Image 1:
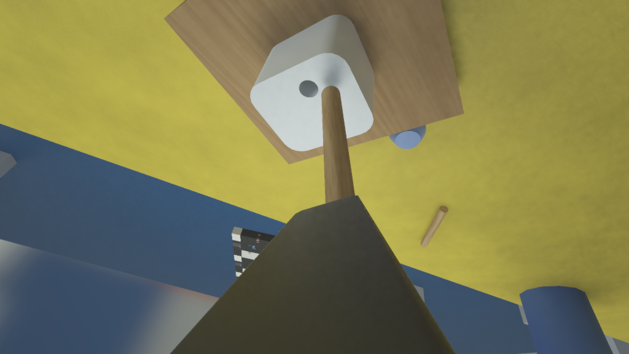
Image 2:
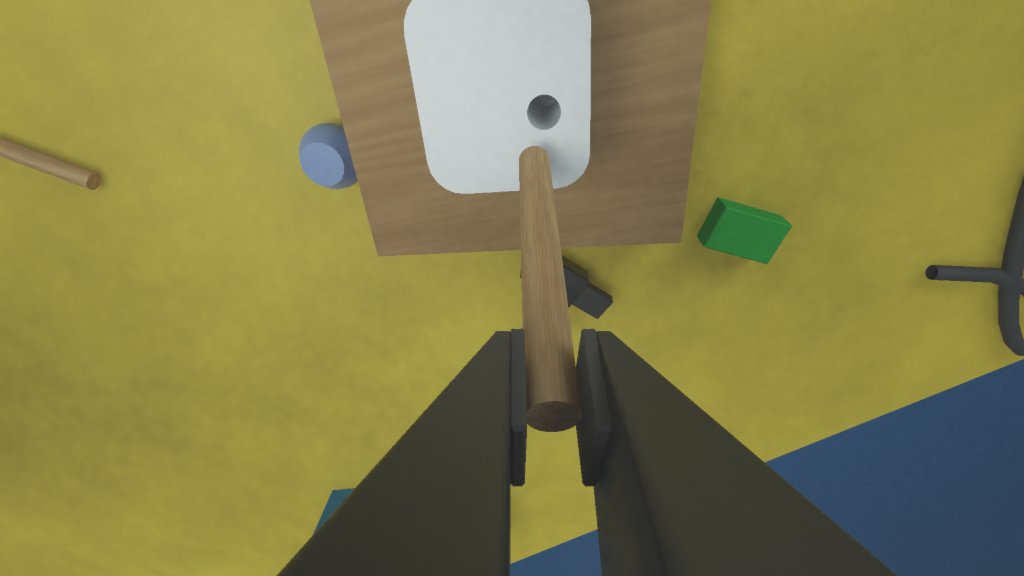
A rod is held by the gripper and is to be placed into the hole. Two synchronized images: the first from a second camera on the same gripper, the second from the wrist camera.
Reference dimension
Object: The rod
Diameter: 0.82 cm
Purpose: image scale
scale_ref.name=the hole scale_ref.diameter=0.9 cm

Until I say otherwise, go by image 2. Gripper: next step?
Swing the rod's tail end 4° to the left and 11° toward the top of the picture, pivoting on its tip. Shift the rod 2.2 mm to the right and 10.8 mm toward the top of the picture. Then push it straight in.
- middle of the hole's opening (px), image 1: x=308, y=89
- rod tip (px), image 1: x=330, y=94
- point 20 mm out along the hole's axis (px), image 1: x=300, y=116
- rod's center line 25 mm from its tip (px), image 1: x=333, y=126
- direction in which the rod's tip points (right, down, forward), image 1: [0.00, -0.68, 0.73]
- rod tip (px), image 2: x=534, y=160
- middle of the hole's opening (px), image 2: x=543, y=112
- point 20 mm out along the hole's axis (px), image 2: x=543, y=130
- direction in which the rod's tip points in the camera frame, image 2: [0.00, -0.68, 0.73]
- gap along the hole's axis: 6.7 mm
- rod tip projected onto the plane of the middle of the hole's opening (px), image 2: x=534, y=153
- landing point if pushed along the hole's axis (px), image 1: x=332, y=86

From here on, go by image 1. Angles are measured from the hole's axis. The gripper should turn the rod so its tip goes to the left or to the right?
So the tip goes to the right.

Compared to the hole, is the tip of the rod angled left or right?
Left.
